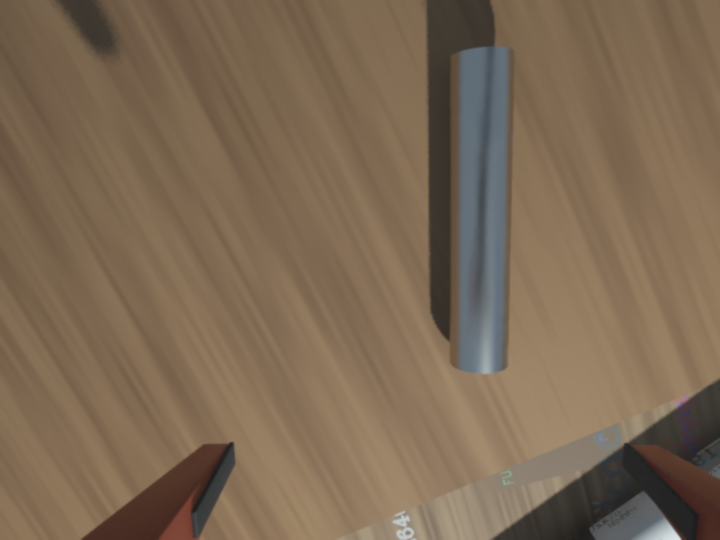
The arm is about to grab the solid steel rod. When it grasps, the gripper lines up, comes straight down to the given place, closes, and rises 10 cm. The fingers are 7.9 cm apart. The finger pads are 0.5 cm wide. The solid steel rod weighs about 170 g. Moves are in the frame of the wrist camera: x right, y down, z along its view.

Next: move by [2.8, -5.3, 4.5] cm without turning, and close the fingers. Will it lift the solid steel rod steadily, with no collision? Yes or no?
Yes

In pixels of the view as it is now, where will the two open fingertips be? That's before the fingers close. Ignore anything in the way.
[367, 219] and [632, 215]
